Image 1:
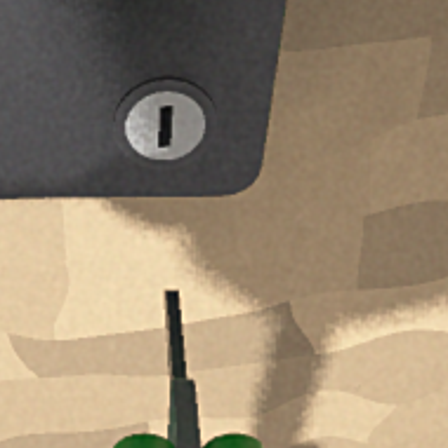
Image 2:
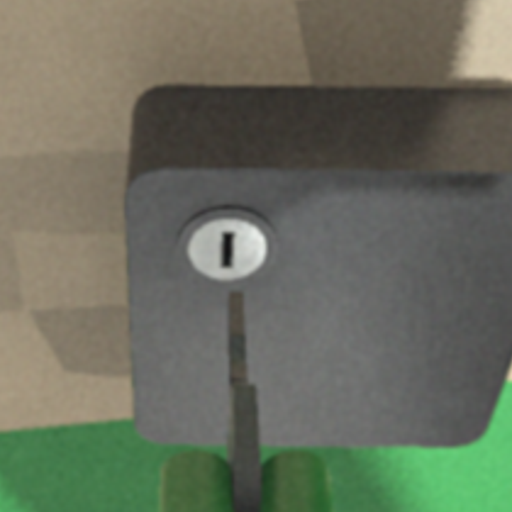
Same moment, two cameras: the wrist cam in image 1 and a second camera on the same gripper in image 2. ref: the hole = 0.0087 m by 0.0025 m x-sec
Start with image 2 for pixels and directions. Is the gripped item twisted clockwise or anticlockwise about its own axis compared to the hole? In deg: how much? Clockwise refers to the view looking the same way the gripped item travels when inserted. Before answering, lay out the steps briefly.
Across its tip, its midline runs from (228, 297) to (242, 297)
Matched to the hole, that would run from (228, 297) to (242, 297)
So it's rolled about 0°
Answer: 0 deg

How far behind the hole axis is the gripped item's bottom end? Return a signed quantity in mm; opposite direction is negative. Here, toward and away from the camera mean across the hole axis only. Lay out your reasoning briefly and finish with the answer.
Image 2: tip at (235, 297), hole at (227, 250)
Image 1: tip at (170, 294), hole at (165, 126)
Let g be the gap along the axis, d the offset away from image 2's camera, and s the offset to the right in image 2
s ≈ 1.2 mm
In image 2 it looks 7.4 mm out along the axis: 0.63 g + 0.77 d = 7.4
In image 1 it looks 28.2 mm out along the axis: 0.56 g - 0.83 d - 0.04 s = 28.2
Solving: g = 29.2 mm, d = -14.3 mm
Answer: -14.3
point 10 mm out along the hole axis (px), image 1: (168, 159)
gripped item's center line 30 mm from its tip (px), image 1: (181, 433)
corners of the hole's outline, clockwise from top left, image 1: (159, 106), (173, 105), (171, 146), (157, 147)
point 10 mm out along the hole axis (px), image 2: (228, 285)
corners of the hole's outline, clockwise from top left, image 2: (221, 231), (234, 231), (232, 267), (219, 267)
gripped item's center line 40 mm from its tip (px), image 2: (243, 505)
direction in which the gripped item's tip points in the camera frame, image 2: [0.02, -0.73, 0.68]
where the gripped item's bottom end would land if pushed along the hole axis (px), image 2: (231, 186)
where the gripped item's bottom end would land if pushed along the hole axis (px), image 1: (161, 190)
